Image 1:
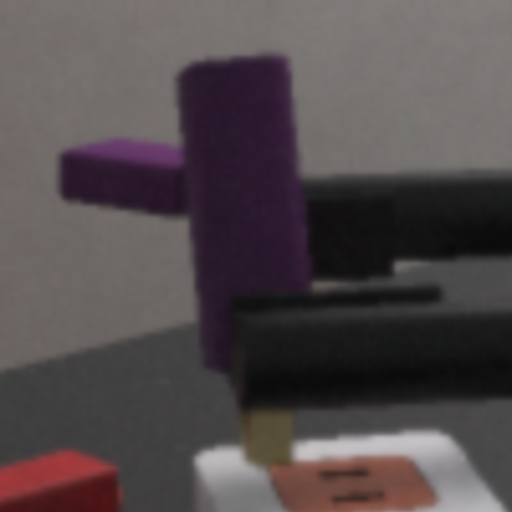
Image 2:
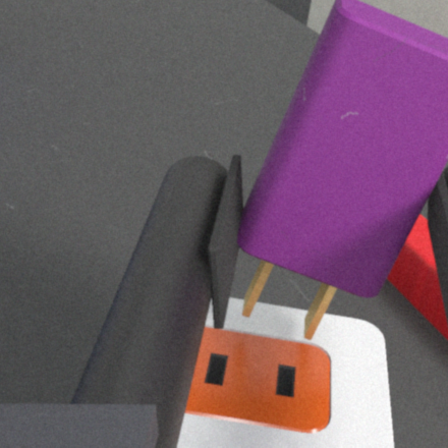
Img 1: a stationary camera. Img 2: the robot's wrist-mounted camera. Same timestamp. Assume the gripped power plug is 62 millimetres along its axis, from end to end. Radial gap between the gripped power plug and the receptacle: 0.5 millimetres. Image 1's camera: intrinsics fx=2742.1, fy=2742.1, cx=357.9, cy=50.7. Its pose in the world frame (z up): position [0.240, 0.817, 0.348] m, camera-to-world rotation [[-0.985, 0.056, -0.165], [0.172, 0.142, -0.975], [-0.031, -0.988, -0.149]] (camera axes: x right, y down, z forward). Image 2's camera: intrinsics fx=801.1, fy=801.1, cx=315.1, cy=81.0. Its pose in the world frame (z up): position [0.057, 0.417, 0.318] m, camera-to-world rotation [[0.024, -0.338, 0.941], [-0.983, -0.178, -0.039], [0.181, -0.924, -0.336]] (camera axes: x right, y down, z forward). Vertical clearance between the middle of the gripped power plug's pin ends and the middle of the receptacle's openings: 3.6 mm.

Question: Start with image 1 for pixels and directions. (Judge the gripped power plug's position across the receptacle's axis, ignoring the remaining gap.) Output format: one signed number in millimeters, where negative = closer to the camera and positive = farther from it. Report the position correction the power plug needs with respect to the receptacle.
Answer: -1
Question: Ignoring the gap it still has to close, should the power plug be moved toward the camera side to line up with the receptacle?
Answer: Yes
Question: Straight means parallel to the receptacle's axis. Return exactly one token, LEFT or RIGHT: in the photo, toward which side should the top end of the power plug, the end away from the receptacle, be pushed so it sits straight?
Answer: RIGHT
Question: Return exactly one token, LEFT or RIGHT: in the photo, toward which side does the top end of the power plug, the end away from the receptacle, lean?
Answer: LEFT
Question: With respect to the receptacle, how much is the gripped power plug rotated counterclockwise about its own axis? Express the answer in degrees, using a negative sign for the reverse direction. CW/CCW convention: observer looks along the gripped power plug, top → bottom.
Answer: 0
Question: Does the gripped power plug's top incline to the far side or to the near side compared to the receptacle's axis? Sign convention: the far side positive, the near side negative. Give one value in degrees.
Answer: 12
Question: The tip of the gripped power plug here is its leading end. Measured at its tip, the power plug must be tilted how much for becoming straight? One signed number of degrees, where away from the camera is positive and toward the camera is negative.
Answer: +12°
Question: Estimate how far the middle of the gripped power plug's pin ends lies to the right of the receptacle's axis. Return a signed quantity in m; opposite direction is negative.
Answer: -0.013
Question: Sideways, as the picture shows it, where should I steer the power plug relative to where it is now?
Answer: Further right
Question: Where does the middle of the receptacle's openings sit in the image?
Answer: [351, 485]
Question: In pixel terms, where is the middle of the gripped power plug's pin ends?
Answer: [269, 463]
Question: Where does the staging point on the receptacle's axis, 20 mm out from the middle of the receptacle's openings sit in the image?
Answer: [347, 359]
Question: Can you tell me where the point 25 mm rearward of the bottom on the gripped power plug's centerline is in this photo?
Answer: [253, 302]
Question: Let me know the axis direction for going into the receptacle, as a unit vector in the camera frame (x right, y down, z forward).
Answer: [0.03, 0.99, 0.15]
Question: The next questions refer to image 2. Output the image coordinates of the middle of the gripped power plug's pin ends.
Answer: [276, 319]
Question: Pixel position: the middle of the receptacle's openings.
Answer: [251, 374]
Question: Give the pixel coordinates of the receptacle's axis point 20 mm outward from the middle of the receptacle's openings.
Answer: [269, 281]
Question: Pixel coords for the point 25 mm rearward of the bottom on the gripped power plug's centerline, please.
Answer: [327, 212]
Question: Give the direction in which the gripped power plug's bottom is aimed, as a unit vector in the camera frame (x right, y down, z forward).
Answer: [-0.39, 0.87, 0.29]
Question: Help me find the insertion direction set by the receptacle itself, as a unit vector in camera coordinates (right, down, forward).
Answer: [-0.18, 0.92, 0.34]
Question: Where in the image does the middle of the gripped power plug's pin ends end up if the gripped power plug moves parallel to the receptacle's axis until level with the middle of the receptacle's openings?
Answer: [273, 334]
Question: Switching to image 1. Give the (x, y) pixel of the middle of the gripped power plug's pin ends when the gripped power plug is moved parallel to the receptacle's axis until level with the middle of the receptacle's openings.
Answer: [270, 485]
